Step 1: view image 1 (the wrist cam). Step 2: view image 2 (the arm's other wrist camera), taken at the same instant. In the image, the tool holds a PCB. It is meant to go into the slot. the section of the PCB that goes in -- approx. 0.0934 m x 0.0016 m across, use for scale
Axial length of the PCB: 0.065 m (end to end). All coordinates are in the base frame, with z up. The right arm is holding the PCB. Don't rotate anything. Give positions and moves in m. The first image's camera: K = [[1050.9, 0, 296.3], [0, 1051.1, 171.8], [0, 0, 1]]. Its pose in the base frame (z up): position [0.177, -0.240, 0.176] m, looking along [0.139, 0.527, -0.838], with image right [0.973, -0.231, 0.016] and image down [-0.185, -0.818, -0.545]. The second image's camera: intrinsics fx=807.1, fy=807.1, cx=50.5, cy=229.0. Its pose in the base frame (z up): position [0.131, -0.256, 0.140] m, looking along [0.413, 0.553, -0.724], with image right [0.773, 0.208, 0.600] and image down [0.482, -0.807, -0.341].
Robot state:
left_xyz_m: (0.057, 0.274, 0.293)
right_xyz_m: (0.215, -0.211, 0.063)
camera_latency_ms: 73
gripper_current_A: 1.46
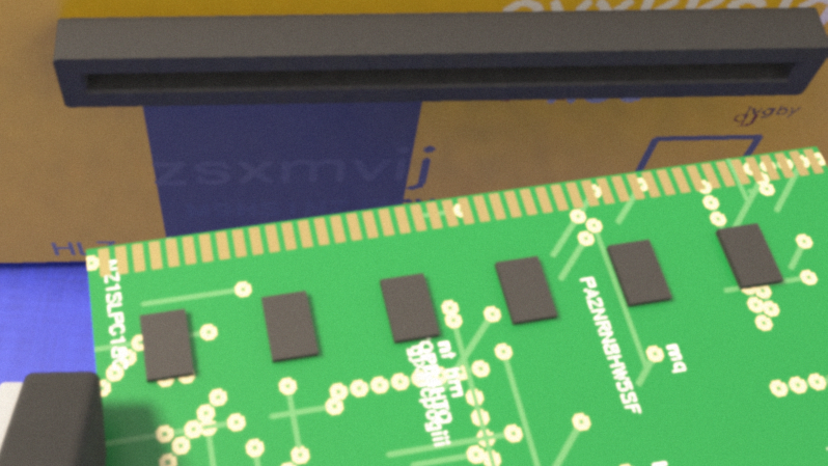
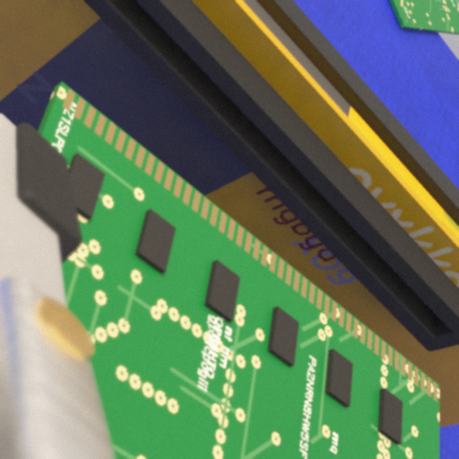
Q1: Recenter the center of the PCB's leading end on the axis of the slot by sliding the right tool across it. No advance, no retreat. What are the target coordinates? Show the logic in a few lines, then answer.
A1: Now at (0.215, -0.211, 0.063)
Move by (-0.001, 0.000, 0.000)
x: 0.215 - 0.001 = 0.214
y: -0.211 + 0.000 = -0.211
z: 0.063 + 0.000 = 0.063
Final answer: (0.214, -0.211, 0.063)
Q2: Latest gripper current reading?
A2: 1.46 A
